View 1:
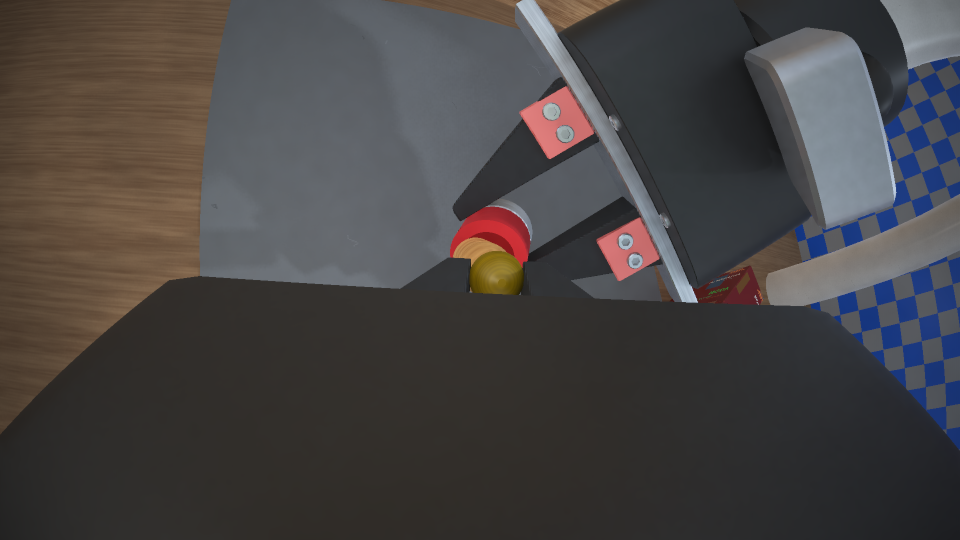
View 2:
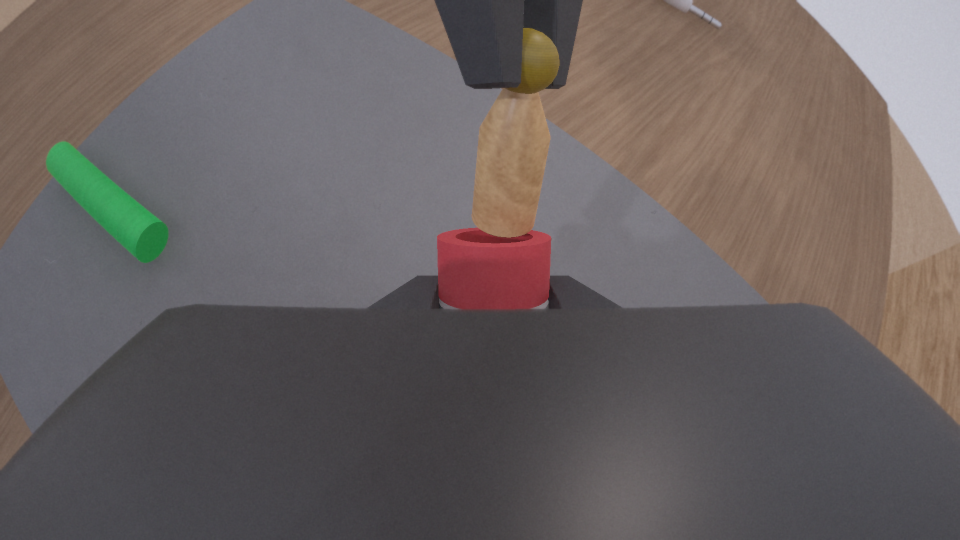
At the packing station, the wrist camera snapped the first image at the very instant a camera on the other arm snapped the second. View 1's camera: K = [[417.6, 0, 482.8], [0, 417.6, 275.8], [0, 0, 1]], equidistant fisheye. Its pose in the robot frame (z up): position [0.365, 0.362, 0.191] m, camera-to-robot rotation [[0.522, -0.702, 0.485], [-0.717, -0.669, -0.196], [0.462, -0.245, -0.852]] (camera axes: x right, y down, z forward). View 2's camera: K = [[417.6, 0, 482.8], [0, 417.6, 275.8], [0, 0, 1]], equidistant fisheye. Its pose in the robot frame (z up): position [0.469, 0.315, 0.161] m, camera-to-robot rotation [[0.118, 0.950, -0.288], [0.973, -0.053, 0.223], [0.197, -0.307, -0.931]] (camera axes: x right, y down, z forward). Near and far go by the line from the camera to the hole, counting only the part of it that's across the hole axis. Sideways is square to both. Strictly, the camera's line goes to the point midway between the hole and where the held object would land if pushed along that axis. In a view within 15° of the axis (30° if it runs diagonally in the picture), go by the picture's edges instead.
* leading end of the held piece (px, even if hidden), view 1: (475,259)
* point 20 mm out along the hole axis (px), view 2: (494,144)
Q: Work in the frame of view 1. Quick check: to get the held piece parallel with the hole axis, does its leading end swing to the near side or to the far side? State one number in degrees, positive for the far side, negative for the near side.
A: -25.0
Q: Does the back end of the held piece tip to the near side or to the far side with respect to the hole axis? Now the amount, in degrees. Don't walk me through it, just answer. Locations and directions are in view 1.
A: 25.0° to the near side
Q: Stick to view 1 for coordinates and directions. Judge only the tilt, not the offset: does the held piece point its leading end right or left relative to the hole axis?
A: left
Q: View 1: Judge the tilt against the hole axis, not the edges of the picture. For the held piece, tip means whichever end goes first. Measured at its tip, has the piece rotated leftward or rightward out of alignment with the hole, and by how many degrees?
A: Leftward, 10.7°
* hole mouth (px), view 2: (494,235)
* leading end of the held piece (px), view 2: (502,220)
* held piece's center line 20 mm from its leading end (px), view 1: (485,268)
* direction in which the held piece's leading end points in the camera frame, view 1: [-0.16, -0.15, 0.98]
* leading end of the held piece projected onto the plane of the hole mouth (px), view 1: (476,255)
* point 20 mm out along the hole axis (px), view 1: (475,286)
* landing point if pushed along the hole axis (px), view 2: (502,233)
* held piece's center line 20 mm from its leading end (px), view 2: (514,139)
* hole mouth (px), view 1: (488,256)
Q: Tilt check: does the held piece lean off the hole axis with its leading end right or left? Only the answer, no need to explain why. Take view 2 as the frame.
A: left
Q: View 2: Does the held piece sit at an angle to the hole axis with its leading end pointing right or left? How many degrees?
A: 6.0° left
